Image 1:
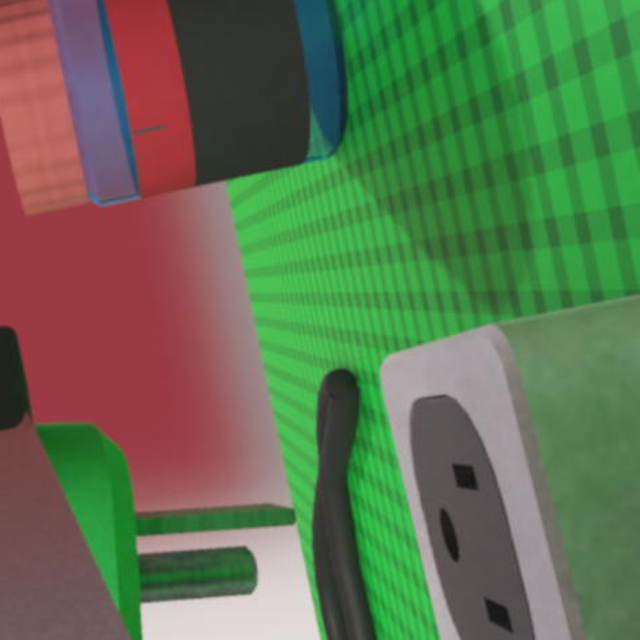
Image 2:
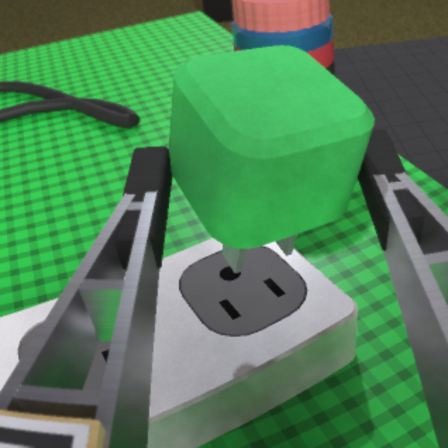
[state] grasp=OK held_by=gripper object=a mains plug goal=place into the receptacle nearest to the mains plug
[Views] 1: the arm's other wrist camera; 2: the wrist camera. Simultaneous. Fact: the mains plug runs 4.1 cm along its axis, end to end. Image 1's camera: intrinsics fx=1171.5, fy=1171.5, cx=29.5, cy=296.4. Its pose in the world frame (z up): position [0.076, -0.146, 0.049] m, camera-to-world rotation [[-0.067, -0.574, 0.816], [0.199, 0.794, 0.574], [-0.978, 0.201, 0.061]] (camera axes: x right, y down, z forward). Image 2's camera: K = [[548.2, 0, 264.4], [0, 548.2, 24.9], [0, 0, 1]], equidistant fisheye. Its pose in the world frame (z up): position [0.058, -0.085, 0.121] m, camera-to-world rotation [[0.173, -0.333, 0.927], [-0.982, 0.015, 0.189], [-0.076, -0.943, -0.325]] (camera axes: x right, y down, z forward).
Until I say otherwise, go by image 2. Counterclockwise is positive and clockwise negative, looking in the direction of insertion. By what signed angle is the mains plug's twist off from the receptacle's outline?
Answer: -2°

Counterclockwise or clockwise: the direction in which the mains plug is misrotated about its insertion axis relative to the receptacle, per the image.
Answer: clockwise

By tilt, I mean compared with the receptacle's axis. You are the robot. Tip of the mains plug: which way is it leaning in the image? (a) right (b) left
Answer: b

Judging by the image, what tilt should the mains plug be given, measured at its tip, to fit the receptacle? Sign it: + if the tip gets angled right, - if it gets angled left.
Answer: 12°

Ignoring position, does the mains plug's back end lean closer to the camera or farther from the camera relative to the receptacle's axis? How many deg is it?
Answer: Closer, 8°

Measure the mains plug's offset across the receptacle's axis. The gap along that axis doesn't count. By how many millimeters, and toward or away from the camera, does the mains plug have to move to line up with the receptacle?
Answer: 4.0 mm away from the camera.

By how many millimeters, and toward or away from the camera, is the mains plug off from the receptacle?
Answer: 4.0 mm toward the camera.

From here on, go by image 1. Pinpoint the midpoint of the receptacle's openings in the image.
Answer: [465, 540]

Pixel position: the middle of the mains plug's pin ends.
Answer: [271, 577]

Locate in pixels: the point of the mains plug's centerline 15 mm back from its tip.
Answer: [114, 590]

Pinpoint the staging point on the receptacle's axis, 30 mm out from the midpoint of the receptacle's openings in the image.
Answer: [159, 597]

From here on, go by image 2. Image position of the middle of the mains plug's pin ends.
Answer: [245, 239]

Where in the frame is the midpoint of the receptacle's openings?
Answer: [241, 286]

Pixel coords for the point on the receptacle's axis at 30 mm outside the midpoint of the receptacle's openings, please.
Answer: [228, 193]

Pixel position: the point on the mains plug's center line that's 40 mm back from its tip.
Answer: [273, 91]

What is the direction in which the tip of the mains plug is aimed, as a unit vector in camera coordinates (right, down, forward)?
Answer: [-0.15, 0.90, 0.42]

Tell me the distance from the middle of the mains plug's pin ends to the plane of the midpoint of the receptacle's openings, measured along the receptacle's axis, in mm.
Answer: 19.4 mm

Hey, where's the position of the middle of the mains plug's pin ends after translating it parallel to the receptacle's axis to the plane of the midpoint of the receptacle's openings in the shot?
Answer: [253, 296]

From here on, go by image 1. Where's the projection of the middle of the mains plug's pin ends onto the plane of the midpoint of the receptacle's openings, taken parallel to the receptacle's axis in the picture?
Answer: [478, 539]

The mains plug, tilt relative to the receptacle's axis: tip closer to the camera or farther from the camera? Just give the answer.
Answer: Farther

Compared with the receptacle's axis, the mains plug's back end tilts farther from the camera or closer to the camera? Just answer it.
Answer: Closer
